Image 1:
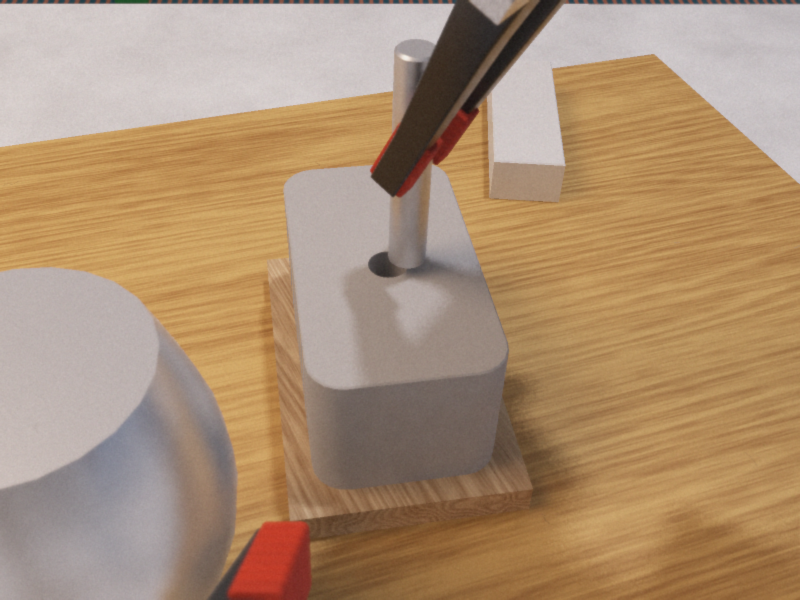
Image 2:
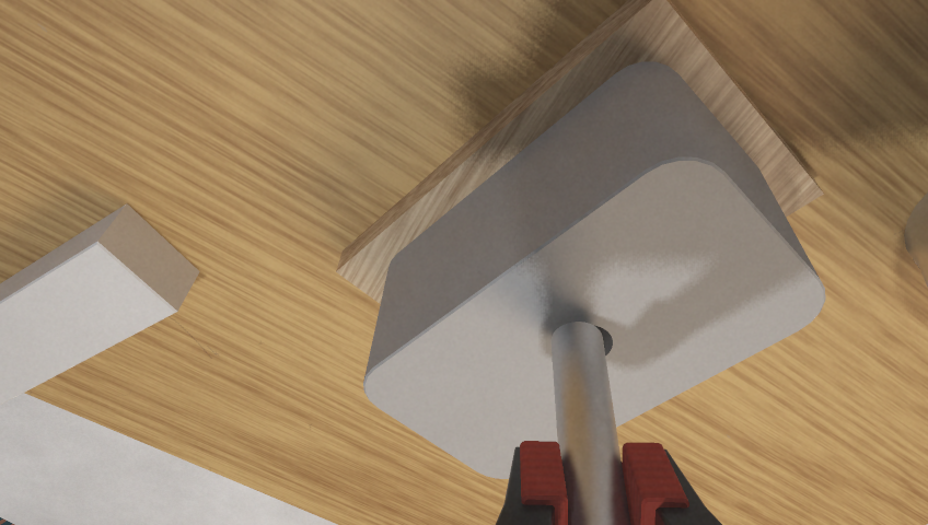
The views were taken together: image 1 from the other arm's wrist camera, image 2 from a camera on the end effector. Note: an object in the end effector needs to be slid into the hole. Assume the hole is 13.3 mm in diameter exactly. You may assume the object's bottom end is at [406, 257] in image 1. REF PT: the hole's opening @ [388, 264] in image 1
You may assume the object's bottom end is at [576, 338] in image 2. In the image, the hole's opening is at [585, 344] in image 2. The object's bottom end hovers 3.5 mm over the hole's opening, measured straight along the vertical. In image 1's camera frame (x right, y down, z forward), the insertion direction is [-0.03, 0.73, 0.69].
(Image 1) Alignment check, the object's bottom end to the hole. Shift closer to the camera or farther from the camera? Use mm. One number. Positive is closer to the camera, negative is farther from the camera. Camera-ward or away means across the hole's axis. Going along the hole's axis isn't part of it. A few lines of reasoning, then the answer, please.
Image 1: leading end at [406, 257], hole at [388, 264]
Image 2: leading end at [576, 338], hole at [585, 344]
Let g be the gap along the axis, d the offset away from image 1's camera, and s the offset to the right in image 1
s ≈ 6.1 mm
In image 1 it looks 2.3 mm out along the axis: 0.76 g + 0.65 d - 0.01 s = 2.3
In image 2 it looks -2.0 mm across the axis (right is positive): -0.92 d - 0.4 s = -2.0
Solving: g = 3.5 mm, d = -0.5 mm
Answer: -0.5
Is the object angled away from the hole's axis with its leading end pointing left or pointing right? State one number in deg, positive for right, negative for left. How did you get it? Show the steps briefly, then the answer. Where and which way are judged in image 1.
Leading end at [406, 257]
50 mm back along its center line: [413, 124]
If it were straight, that would be at [412, 123]
The difference has a component of 1.1 px right
At about 3.51 px/mm, that's 1.1 / 3.51 = 0.3 mm
Its tail end leans asin(0.3 / 50) = 0° that way
Answer: 0
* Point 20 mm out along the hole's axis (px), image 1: [389, 215]
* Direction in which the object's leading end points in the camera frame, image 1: [-0.04, 0.73, 0.69]
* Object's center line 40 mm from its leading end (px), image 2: [592, 482]
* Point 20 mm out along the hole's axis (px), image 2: [593, 407]
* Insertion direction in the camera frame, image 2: [0.05, -0.62, 0.79]
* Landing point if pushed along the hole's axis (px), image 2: [575, 328]
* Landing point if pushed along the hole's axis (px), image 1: [406, 265]
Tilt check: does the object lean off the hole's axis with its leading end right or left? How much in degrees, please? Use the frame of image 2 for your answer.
0 degrees
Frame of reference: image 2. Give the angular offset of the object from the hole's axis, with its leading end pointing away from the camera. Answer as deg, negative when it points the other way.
0
